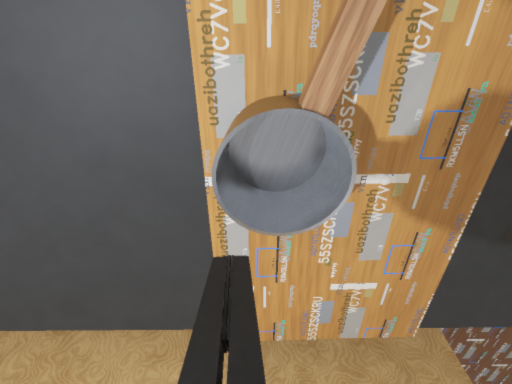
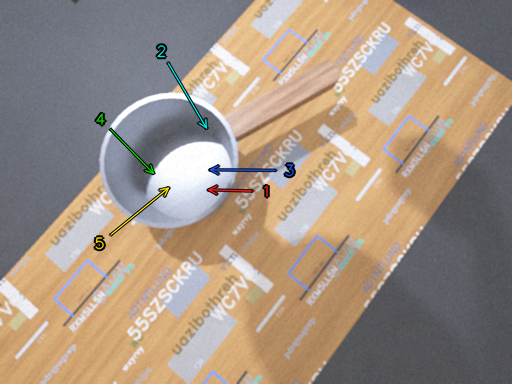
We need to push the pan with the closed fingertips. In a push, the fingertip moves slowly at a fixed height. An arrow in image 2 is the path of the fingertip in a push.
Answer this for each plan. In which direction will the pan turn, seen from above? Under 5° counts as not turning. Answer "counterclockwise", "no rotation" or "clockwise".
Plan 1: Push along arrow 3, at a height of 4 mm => no rotation
